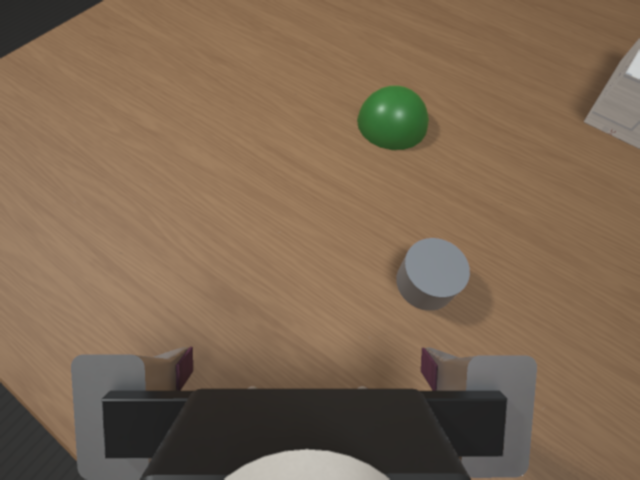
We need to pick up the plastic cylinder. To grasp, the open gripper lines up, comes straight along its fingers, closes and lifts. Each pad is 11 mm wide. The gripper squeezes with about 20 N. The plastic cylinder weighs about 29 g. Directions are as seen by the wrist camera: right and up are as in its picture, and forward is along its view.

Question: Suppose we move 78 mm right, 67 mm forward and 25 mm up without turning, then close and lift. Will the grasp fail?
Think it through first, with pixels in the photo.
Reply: Open fingertips: [355, 283] and [516, 285]
Their height above the table: 18 mm
Way in: clear.
The fingers overlap it by 13 mm from their tips.
Width at the pads: 37 mm
Once gripped, the pads press on it about 10° from head-on.
Weight: about 29 g
Center of mass: [431, 274]
The pads can hold that.
Answer: No
